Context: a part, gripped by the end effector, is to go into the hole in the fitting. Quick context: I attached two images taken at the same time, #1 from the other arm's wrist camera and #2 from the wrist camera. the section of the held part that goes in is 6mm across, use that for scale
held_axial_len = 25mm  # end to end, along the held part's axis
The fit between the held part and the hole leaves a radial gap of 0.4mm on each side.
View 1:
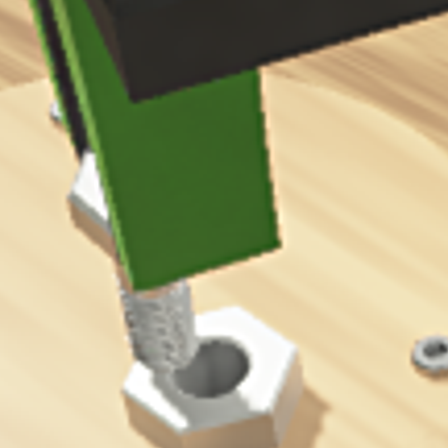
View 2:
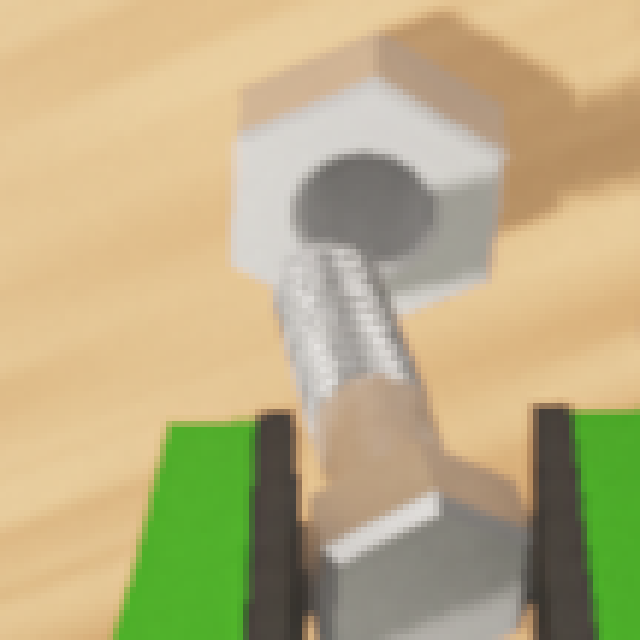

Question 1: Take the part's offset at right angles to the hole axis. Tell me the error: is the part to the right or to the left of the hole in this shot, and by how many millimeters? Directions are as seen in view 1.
To the left, 3.3 millimeters
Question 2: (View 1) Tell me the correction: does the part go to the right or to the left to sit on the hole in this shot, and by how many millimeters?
To the right, 3.3 millimeters
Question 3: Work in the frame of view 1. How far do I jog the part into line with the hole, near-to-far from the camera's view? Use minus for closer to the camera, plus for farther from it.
-1.6 mm
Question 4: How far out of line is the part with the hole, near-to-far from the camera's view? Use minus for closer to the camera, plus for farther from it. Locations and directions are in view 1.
+1.6 mm
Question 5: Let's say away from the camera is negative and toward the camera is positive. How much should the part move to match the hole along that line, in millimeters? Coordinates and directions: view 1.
+1.6 mm
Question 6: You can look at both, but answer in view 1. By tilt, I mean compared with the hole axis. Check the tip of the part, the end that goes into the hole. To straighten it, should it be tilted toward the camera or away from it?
Toward the camera
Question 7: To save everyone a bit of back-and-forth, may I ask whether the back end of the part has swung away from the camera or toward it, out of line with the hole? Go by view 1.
Toward
